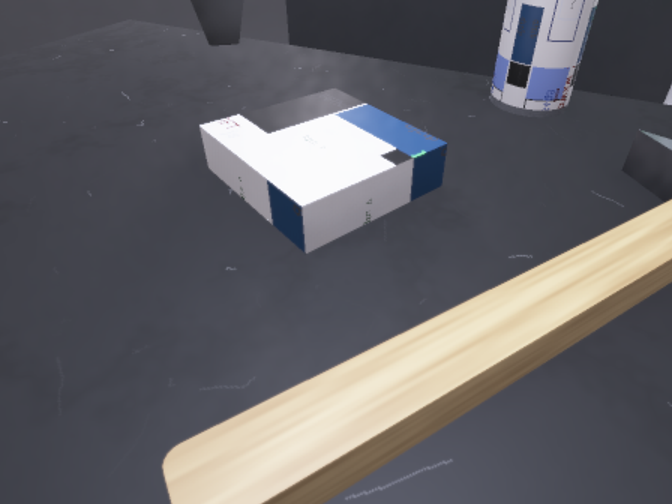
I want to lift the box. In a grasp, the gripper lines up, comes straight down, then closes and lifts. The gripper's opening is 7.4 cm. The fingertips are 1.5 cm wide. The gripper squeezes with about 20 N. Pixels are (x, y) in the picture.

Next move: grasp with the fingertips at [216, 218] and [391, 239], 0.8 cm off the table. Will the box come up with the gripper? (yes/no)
no
